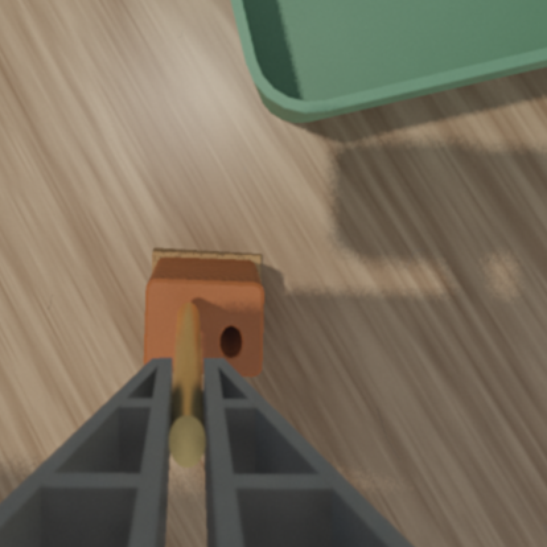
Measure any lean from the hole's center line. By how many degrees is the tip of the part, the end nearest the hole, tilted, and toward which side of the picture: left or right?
3° to the left
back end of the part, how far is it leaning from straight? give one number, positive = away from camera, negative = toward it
+2°
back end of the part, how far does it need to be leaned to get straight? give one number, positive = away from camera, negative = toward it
-2°
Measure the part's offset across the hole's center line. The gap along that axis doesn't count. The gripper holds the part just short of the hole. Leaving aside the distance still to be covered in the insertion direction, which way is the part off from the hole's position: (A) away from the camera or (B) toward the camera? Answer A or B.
B
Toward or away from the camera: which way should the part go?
Away from the camera
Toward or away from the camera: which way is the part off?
Toward the camera
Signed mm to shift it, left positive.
-12.8 mm
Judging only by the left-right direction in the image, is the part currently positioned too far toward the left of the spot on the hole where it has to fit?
Yes
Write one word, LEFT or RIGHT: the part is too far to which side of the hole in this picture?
LEFT
